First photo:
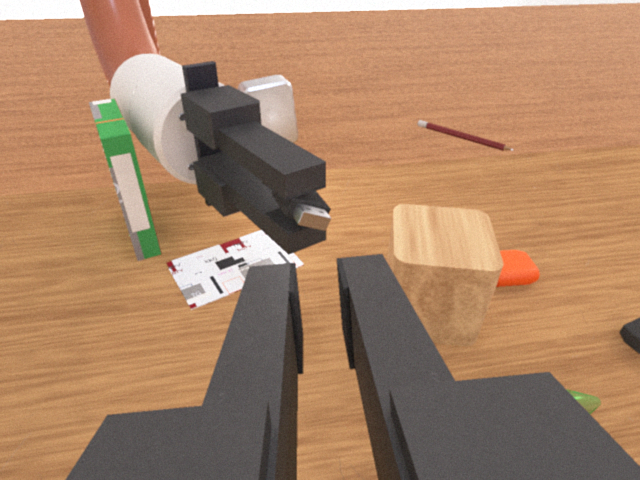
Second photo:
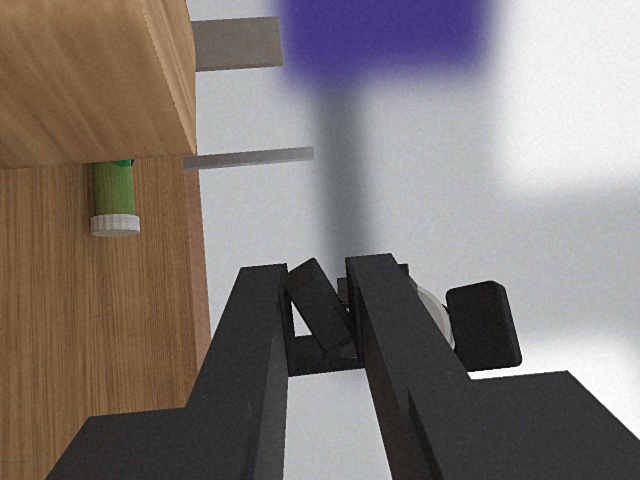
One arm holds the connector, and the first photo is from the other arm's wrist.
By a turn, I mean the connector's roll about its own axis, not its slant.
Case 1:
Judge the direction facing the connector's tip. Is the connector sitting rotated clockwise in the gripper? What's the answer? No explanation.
yes
